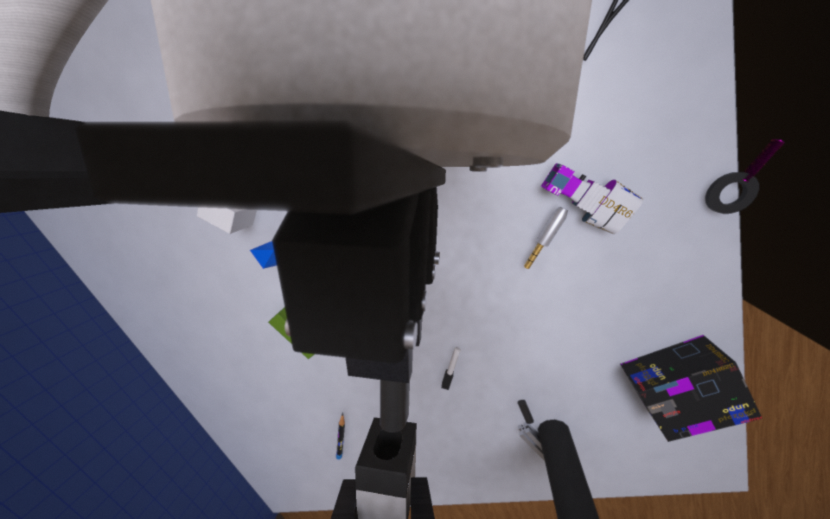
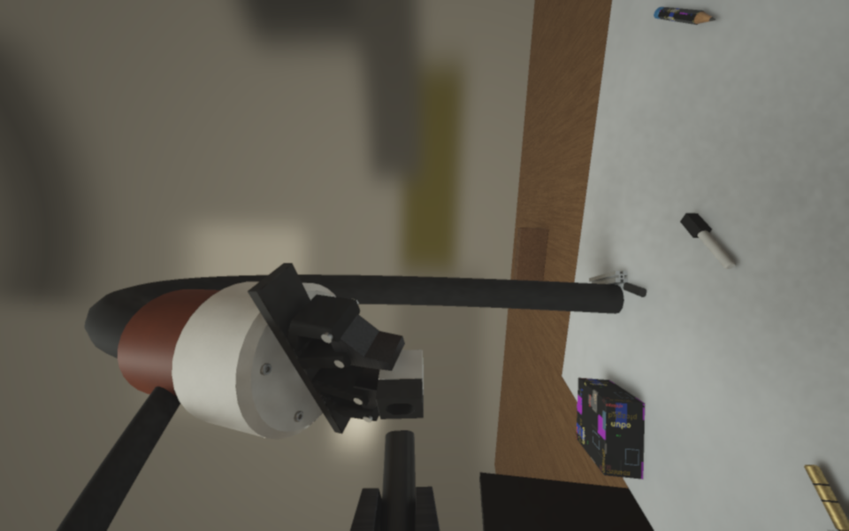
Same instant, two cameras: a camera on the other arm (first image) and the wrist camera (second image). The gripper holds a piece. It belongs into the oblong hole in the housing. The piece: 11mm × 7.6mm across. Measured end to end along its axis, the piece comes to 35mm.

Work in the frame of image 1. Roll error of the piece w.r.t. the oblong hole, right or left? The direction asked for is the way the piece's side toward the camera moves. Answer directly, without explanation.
Left
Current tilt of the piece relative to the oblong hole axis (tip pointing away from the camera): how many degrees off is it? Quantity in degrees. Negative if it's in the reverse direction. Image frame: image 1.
-3
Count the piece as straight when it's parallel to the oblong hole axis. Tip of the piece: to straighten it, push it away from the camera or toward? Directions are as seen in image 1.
Away
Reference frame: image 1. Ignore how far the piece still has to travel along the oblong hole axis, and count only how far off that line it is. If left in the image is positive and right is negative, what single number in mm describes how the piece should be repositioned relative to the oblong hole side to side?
+1.9 mm
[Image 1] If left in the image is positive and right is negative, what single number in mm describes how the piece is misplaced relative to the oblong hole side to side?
-1.9 mm
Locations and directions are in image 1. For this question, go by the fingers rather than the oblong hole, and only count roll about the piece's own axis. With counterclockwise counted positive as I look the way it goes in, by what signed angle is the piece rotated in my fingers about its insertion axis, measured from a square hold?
-3°
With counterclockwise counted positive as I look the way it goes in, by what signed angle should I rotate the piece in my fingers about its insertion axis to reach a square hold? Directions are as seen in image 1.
3°
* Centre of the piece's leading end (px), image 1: (394, 417)
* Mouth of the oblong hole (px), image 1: (388, 442)
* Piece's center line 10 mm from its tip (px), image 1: (395, 388)
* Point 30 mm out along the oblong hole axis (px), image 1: (387, 357)
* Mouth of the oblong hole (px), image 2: (400, 409)
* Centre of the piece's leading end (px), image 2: (399, 435)
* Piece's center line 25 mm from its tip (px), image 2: (398, 518)
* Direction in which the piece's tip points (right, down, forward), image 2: [-0.07, -0.56, 0.83]
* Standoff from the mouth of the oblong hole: 9.3 mm
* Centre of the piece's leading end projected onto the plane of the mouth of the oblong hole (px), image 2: (401, 412)
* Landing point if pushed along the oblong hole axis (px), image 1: (394, 442)
